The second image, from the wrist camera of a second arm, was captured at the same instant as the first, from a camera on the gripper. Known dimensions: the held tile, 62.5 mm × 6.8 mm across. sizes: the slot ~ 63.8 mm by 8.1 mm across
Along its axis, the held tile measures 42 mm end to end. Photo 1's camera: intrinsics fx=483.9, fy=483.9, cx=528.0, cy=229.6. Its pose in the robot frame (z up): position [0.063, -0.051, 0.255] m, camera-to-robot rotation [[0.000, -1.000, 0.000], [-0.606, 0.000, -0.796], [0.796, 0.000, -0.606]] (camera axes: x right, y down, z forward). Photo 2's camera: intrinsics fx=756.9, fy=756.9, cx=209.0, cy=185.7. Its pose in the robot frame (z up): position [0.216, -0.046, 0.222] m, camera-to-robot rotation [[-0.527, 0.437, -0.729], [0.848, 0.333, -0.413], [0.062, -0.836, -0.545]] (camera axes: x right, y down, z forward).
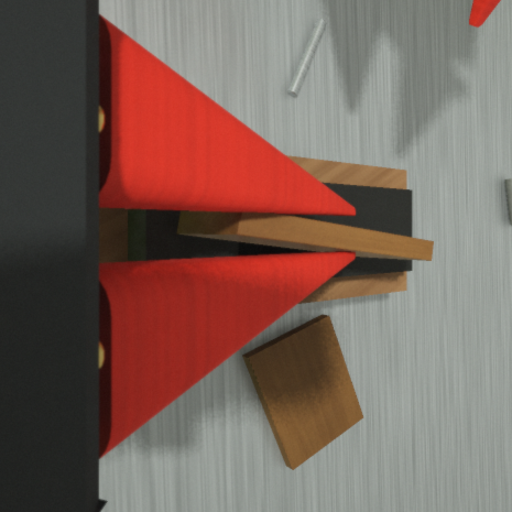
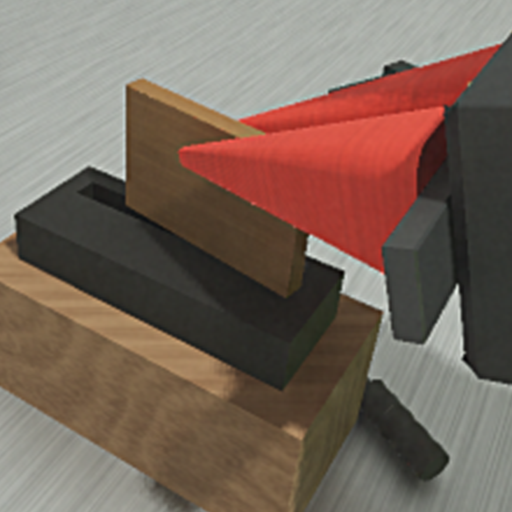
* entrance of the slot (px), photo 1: [329, 248]
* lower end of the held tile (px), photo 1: [283, 237]
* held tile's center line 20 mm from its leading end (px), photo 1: [314, 237]
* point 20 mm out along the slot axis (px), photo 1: [360, 249]
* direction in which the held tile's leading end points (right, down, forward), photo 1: [-0.80, 0.00, 0.61]
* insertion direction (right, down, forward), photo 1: [-0.80, 0.00, 0.61]
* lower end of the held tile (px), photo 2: [207, 243]
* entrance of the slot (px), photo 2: [164, 221]
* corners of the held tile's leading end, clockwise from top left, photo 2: [125, 205], [140, 196], [300, 287], [286, 298]
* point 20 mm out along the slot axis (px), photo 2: [166, 166]
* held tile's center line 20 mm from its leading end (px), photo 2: [211, 187]
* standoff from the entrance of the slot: 2 mm
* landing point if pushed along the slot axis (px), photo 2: [206, 249]
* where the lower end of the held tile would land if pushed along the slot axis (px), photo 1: [280, 237]
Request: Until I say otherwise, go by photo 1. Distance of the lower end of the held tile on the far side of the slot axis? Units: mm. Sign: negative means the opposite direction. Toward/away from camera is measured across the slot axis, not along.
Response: -19
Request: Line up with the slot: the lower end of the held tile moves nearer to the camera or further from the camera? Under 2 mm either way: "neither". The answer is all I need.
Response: further
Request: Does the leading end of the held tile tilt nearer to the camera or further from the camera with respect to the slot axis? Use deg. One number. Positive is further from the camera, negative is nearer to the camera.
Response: 0
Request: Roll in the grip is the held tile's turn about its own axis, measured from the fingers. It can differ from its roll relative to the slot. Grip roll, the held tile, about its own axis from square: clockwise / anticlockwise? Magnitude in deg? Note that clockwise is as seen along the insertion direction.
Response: 9° clockwise
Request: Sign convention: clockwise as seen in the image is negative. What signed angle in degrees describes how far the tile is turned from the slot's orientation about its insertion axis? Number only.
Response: -9
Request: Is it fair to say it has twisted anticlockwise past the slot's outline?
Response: No
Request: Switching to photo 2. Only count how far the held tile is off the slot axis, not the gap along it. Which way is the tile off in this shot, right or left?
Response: It's off to the right.
